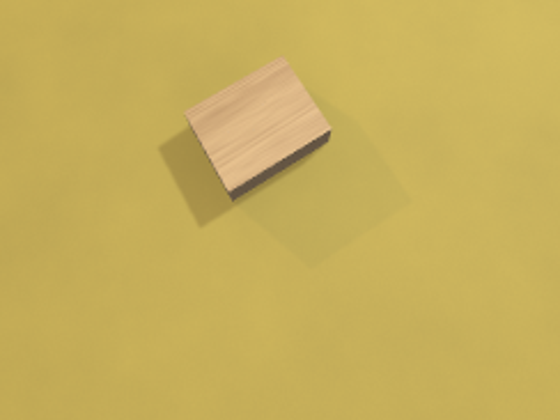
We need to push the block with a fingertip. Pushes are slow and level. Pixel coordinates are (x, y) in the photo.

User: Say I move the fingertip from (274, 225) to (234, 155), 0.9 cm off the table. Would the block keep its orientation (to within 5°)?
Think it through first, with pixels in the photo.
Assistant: In the photo, it goes mostly up.
The center of mass is at (257, 127).
The push's line passes left of the center of mass.
Pushing up, left of the center of mass, turns it clockwise.
Answer: No.
